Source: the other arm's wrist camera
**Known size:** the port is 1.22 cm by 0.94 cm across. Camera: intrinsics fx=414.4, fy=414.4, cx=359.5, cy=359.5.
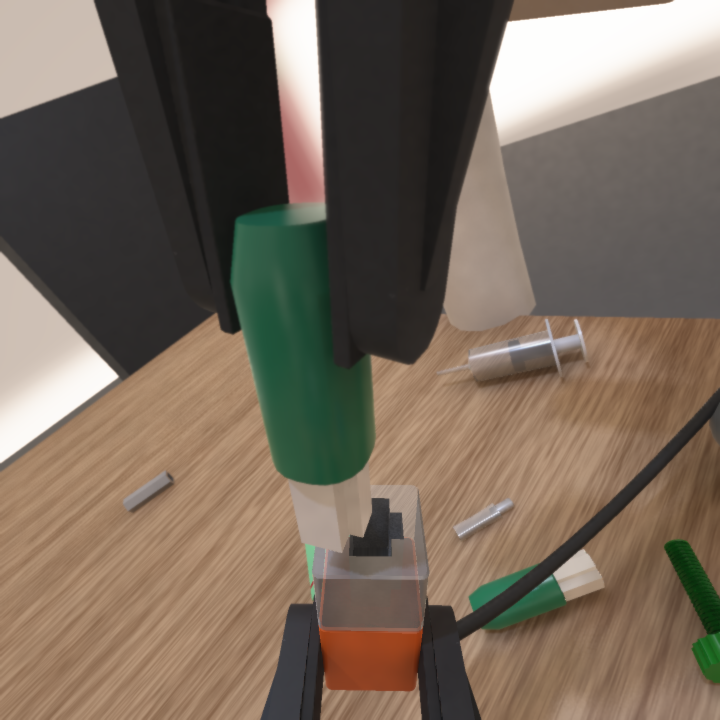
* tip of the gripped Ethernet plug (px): [335, 517]
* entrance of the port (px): [370, 525]
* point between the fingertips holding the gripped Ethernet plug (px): [313, 328]
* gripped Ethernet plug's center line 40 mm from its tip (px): [301, 281]
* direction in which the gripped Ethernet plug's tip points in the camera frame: [0.06, 0.86, 0.51]
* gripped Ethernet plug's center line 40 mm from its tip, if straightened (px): [319, 280]
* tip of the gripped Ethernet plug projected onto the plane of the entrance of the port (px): [337, 547]
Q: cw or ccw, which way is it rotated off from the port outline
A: cw
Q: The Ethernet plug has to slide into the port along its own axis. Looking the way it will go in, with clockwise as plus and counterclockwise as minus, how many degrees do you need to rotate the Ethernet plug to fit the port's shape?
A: -17°
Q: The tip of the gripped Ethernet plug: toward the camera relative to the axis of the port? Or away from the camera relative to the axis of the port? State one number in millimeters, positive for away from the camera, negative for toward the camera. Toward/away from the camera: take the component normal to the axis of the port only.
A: -4.1
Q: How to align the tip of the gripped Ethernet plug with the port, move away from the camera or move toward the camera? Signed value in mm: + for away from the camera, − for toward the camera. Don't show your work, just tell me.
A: 4.1
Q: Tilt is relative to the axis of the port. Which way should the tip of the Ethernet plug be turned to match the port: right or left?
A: Left
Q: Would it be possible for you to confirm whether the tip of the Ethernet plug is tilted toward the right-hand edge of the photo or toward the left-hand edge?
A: It is tilted toward the right-hand edge.
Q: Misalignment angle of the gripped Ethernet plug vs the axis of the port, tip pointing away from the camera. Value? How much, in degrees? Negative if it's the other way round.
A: 0
